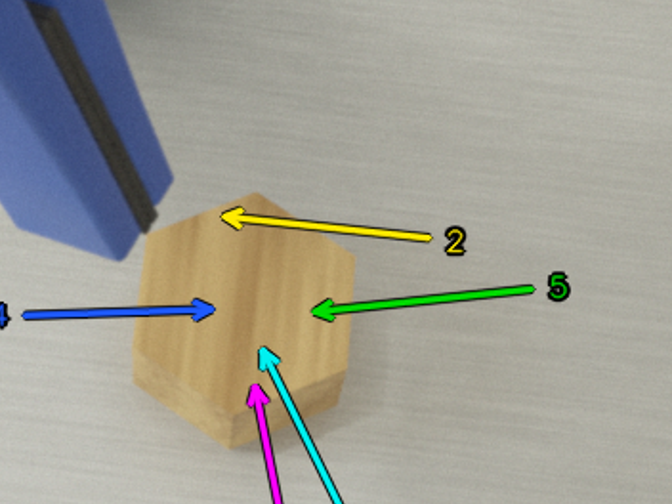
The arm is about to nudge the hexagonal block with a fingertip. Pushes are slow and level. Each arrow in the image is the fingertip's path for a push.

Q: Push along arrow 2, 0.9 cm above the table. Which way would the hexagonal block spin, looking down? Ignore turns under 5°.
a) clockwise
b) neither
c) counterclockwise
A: c

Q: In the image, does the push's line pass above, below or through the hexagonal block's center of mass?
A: Above it

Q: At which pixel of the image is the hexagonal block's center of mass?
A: (242, 320)

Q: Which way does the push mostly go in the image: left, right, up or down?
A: left

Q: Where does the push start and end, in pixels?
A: From (428, 238) to (224, 216)
